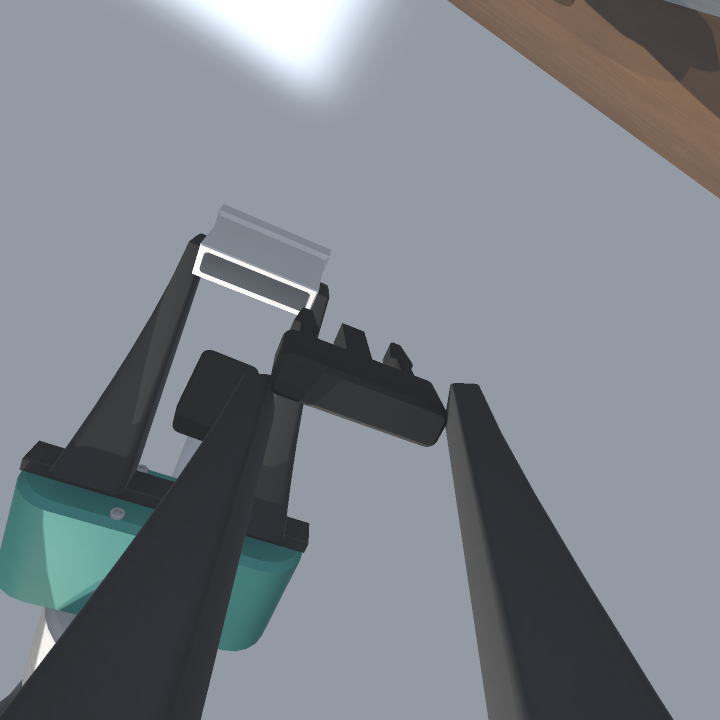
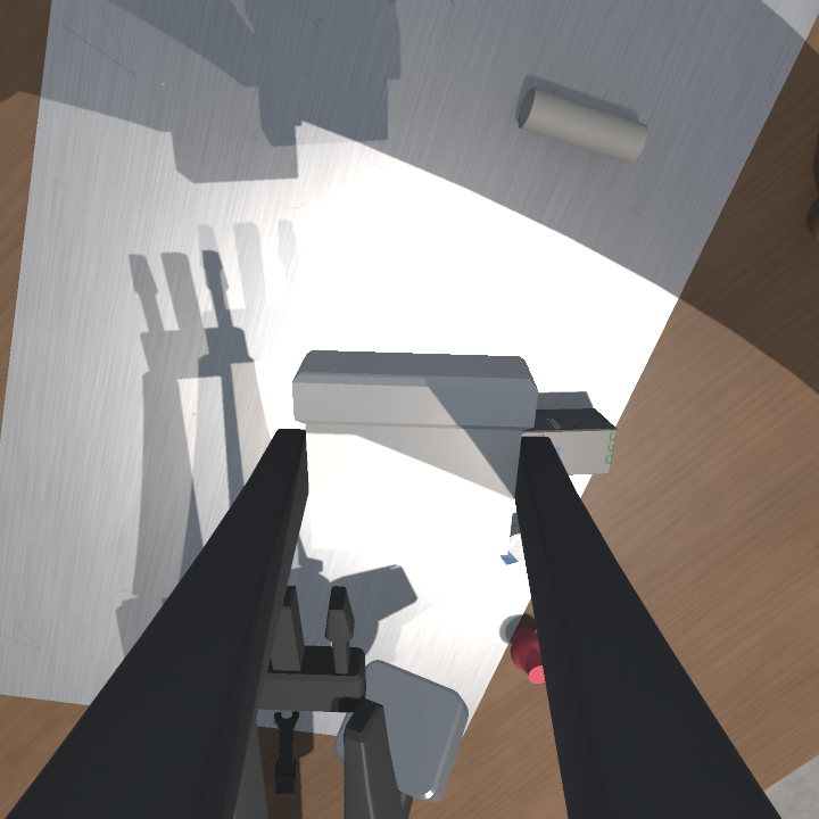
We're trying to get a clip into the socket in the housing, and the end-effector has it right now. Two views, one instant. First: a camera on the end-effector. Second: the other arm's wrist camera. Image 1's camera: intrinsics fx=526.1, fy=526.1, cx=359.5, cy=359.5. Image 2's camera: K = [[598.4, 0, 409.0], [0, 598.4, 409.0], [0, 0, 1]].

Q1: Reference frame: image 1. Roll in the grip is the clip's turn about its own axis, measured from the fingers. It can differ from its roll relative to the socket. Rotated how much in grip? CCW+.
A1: -21°
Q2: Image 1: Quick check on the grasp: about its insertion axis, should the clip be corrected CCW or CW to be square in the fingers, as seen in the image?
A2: CCW
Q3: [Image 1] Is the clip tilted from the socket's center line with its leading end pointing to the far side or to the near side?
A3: Far side
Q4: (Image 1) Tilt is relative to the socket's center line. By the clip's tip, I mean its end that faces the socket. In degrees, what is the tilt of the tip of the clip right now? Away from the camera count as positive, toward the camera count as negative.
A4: +11°
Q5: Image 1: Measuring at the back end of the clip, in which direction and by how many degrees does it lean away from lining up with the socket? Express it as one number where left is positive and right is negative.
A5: -2°
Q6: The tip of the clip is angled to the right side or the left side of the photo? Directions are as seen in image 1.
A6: It is angled to the left side.
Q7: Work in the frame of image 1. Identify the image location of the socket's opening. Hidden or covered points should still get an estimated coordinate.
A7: [255, 282]
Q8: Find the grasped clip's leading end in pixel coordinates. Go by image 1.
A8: [348, 336]
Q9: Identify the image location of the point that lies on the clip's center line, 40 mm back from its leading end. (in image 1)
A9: [361, 401]
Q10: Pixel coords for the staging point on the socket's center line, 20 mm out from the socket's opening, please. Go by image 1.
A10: [242, 313]
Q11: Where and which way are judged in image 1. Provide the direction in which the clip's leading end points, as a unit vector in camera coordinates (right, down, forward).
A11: [-0.08, -0.36, 0.93]
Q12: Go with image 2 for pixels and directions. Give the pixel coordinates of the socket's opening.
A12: [410, 536]
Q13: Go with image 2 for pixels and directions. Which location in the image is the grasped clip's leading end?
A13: [278, 595]
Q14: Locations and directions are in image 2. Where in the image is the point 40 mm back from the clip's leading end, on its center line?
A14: [295, 691]
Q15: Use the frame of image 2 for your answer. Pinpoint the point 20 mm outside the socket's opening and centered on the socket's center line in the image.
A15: [407, 615]
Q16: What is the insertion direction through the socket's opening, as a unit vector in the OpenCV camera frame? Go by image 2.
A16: [0.02, -0.90, -0.43]
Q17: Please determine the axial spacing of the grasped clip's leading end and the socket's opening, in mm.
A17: 20.9 mm
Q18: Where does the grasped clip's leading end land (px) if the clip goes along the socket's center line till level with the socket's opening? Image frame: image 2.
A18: [271, 515]
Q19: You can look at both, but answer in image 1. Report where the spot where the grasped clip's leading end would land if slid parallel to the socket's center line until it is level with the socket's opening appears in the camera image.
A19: [350, 303]
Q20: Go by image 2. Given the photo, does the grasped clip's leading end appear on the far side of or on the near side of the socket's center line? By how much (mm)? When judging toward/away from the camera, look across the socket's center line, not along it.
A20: Far side, 9.4 mm
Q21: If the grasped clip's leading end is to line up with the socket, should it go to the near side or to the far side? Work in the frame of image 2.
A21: Near side
